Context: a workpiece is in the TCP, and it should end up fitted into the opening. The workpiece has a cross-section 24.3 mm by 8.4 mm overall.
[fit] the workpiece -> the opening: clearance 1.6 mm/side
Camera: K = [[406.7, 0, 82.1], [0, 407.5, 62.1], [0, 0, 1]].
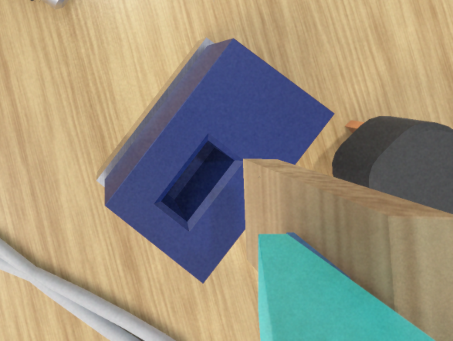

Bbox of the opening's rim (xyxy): [161, 141, 236, 223]

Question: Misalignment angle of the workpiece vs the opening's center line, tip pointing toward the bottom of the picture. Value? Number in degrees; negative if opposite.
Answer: 5

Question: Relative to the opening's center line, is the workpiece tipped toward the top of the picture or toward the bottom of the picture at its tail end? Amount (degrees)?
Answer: 5° up
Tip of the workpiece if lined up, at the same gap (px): (236, 225)
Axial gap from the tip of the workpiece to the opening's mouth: 40.9 mm
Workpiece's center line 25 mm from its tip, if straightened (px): (313, 251)

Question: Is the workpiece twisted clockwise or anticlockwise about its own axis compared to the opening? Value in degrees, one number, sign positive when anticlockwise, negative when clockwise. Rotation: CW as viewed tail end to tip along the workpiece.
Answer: 38
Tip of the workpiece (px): (261, 208)
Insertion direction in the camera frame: [0.05, 0.03, 1.00]
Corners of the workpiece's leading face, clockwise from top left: (242, 158), (276, 159), (281, 260), (246, 258)

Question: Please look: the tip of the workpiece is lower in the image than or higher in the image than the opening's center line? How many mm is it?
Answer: 4.2 mm higher

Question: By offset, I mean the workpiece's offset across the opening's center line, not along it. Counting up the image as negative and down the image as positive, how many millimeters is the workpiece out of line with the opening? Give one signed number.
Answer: -4.2 mm
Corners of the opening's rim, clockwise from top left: (209, 141), (236, 161), (188, 223), (161, 203)
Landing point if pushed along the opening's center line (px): (216, 170)
